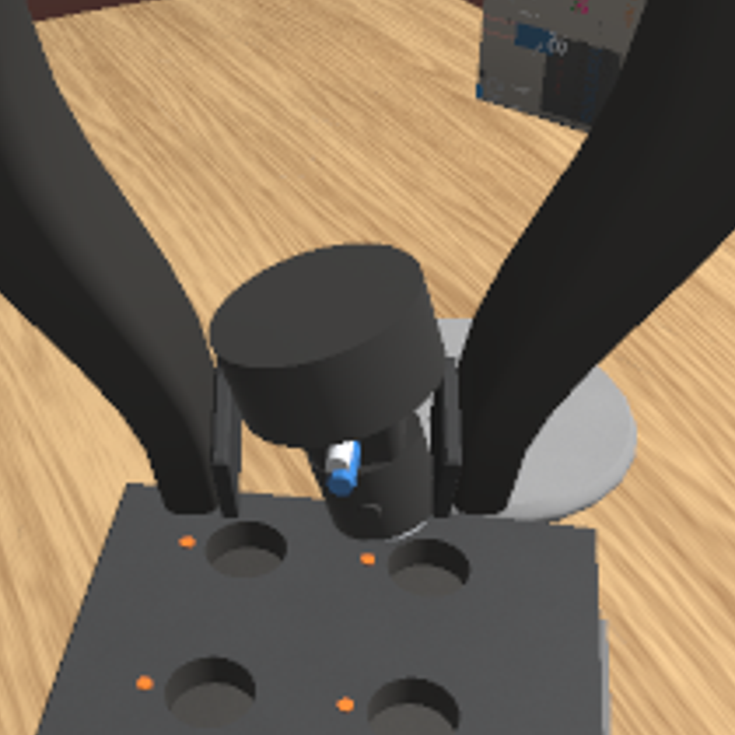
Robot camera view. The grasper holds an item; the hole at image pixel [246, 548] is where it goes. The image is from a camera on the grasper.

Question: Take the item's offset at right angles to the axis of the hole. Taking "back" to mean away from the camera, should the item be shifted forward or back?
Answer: back
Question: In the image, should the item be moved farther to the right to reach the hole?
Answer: No
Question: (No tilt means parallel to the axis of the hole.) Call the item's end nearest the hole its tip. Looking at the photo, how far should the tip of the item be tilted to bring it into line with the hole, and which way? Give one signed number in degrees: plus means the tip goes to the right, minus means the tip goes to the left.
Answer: -18°
